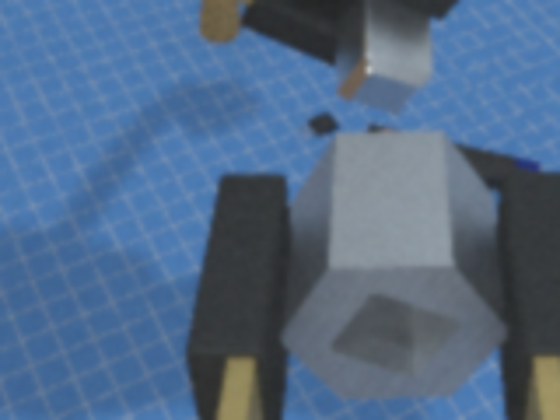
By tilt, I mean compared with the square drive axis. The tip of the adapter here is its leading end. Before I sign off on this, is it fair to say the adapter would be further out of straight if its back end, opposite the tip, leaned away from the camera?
No
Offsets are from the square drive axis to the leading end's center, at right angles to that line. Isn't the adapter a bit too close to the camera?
Yes
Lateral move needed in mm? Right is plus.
-1.3 mm
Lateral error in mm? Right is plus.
1.3 mm
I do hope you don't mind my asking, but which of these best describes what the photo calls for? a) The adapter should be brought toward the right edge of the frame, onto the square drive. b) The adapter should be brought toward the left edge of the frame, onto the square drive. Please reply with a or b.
b
